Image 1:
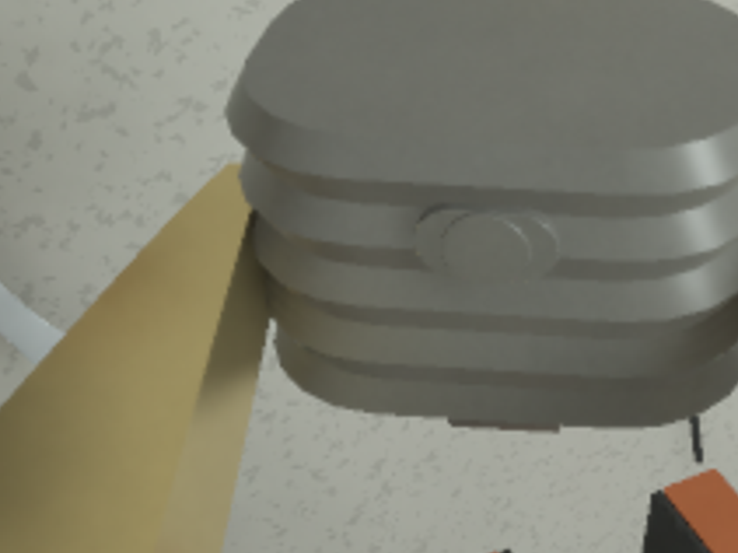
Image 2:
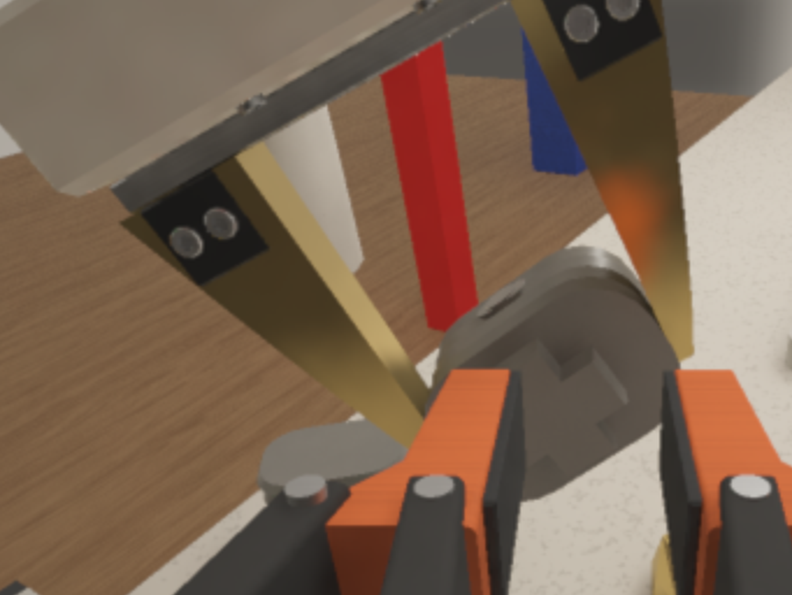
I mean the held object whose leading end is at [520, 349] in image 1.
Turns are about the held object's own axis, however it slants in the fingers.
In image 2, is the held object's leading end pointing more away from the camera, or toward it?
Toward
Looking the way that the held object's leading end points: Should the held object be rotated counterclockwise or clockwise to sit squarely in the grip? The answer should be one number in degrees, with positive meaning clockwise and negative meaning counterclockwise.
-9
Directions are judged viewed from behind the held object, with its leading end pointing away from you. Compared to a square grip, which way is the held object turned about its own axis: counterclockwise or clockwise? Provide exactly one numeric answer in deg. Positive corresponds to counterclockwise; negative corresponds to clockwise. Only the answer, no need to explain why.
-9
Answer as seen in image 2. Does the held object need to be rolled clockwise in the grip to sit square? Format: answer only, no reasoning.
Yes
